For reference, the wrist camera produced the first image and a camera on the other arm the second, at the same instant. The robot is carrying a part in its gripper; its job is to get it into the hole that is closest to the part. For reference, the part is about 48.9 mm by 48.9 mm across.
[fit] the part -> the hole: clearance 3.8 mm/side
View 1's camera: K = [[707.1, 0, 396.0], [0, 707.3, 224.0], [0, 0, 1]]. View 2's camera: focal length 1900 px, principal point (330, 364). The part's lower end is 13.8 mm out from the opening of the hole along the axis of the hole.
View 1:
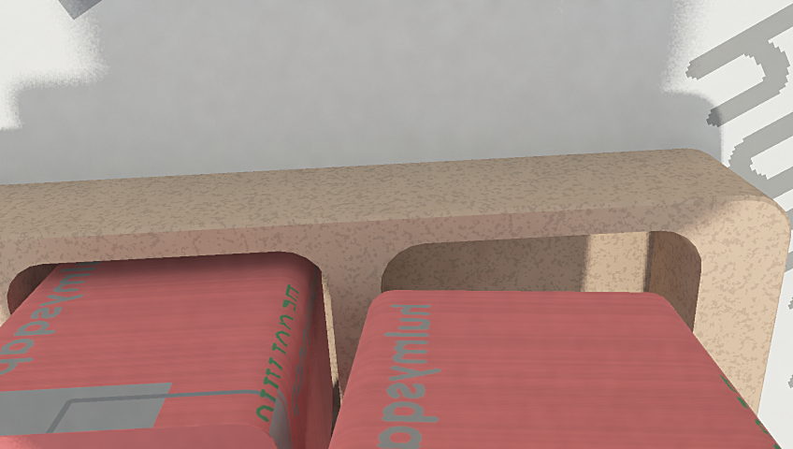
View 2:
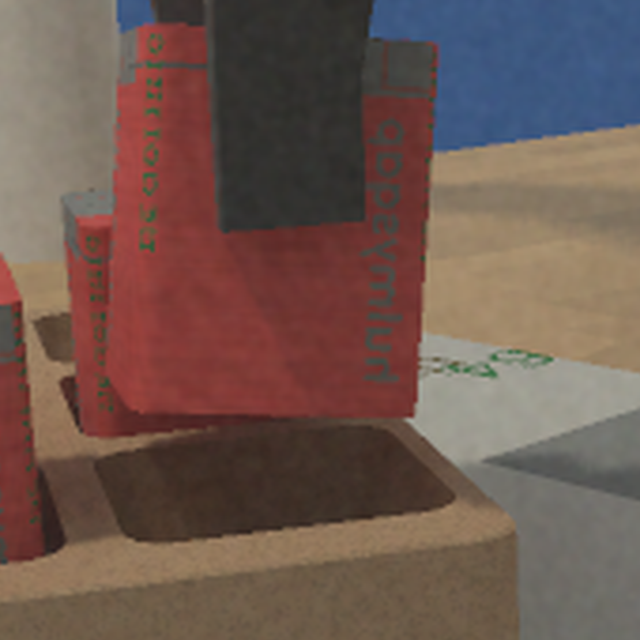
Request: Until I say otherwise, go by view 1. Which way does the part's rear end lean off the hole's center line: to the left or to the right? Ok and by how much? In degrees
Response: left, 3°
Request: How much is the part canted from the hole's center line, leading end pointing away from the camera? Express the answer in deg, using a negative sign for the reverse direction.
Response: +9
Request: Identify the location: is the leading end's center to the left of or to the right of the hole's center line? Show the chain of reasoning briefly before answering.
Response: Leading end at (515, 425), hole at (537, 374)
Gap along the axis ≈ 13.8 mm
Pushed straight in, it lands at (502, 377)
Its miss has a component of 34.7 px to the left
Scale that way ≈ 5.37 px/mm
Offset = 34.7 / 5.37 = 6.5 mm
Final answer: left
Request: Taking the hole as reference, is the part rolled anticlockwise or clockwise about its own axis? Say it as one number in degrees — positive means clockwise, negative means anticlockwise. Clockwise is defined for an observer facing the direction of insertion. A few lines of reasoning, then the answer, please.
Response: Across its leading end, its midline runs from (371, 422) to (663, 429)
Matched to the hole, that would run from (372, 425) to (663, 426)
So it's rolled about 1° clockwise
Final answer: +1
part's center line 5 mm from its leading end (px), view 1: (517, 442)
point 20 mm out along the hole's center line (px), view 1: (563, 447)
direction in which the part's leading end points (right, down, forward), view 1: [0.08, -0.28, 0.96]
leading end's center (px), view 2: (253, 394)
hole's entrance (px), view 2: (266, 479)
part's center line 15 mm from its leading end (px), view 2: (258, 310)
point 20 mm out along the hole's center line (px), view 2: (260, 368)
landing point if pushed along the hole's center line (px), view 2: (258, 468)
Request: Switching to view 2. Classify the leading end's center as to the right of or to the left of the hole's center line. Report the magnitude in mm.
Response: left, 1.4 mm
